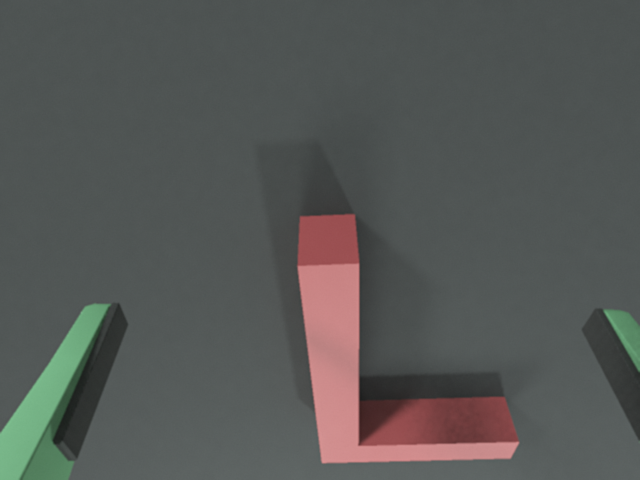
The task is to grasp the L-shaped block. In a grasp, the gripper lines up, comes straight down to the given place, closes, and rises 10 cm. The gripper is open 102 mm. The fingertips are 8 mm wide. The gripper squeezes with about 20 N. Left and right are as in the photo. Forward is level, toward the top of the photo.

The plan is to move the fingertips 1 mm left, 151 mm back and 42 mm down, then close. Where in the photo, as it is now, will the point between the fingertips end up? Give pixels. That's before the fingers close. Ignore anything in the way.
(333, 436)

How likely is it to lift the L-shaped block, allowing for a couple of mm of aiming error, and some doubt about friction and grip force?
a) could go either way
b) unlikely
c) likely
b

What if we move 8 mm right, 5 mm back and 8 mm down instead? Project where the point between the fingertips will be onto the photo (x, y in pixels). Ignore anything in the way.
(386, 304)

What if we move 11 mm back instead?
(355, 345)

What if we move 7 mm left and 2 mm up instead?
(326, 324)

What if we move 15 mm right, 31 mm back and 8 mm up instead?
(411, 417)

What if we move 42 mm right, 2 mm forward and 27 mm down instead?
(511, 228)

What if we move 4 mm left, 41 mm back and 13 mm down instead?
(334, 367)

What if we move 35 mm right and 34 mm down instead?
(474, 216)
